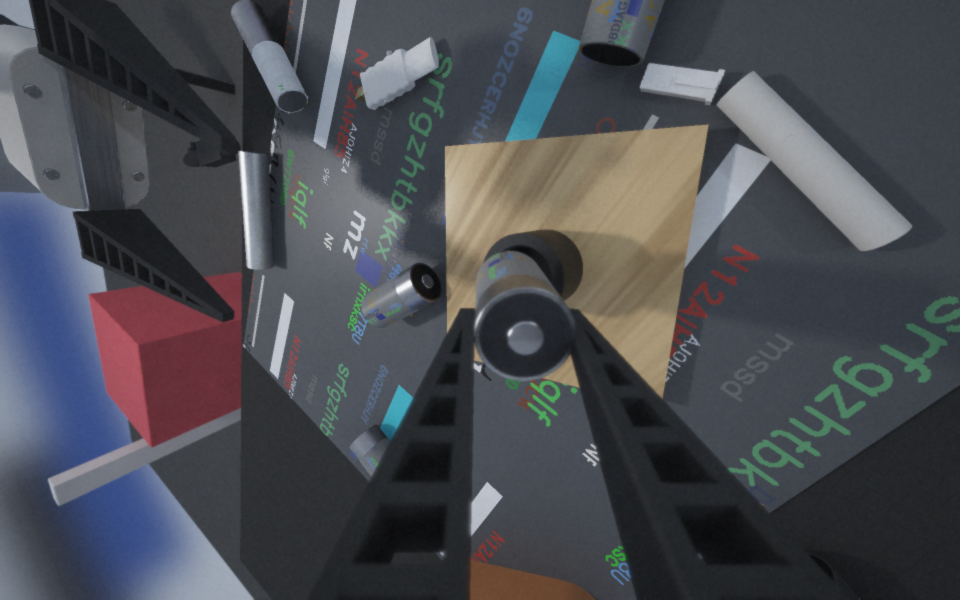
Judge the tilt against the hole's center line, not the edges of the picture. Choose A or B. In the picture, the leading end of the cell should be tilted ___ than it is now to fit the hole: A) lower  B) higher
A

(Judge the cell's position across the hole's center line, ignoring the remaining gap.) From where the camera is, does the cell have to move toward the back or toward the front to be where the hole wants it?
back

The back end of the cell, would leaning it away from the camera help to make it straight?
Yes
